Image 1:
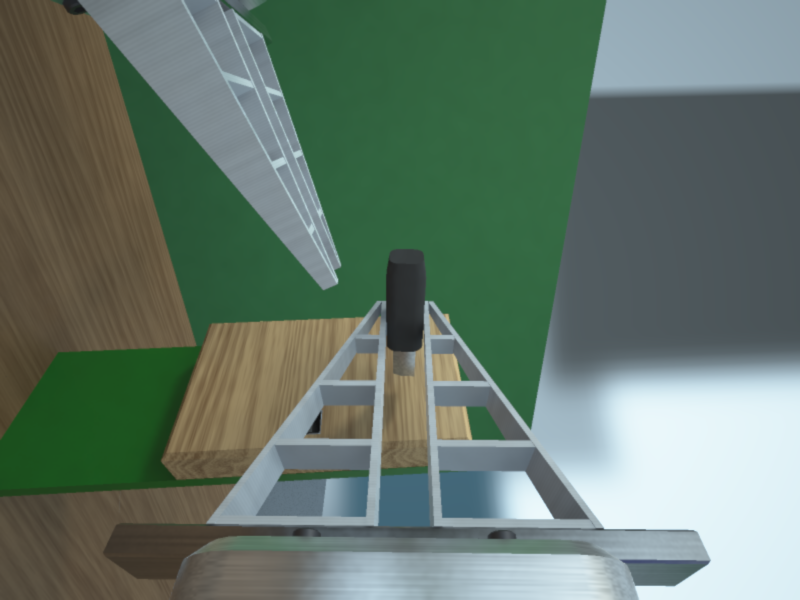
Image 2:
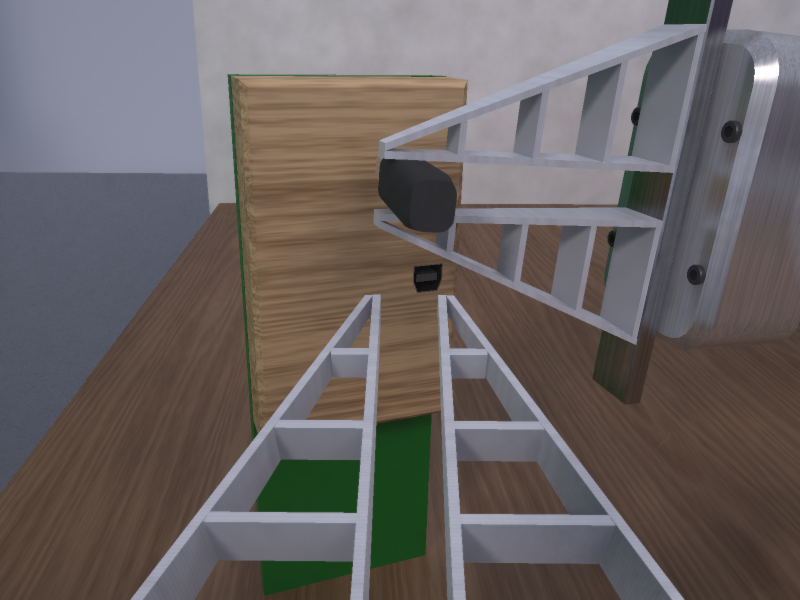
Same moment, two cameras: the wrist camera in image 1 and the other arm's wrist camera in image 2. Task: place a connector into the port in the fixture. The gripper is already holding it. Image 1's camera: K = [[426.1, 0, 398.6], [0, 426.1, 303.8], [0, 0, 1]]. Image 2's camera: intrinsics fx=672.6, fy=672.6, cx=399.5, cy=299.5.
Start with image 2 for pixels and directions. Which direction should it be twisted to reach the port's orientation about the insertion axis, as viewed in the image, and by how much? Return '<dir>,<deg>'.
counterclockwise,4
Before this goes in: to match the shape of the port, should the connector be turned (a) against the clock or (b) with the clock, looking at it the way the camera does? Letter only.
a
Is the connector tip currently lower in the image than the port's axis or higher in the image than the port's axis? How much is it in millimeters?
33 mm higher
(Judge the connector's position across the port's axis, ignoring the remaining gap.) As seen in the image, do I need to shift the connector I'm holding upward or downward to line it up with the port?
downward
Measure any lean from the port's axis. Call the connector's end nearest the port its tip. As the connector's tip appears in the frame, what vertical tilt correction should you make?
Tip tilted up
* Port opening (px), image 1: (309, 422)
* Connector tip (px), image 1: (403, 368)
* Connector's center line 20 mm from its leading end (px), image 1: (404, 323)
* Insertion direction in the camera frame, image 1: [0.00, 0.71, 0.70]
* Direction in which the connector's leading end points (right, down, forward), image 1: [-0.01, 0.82, 0.57]
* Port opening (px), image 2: (427, 278)
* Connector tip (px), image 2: (391, 170)
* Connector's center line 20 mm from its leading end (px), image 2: (407, 184)
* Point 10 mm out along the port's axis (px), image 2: (441, 289)
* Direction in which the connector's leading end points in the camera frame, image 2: [-0.19, -0.33, 0.92]
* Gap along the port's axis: 8 mm
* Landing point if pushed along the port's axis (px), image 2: (380, 165)
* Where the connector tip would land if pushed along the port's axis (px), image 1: (403, 381)
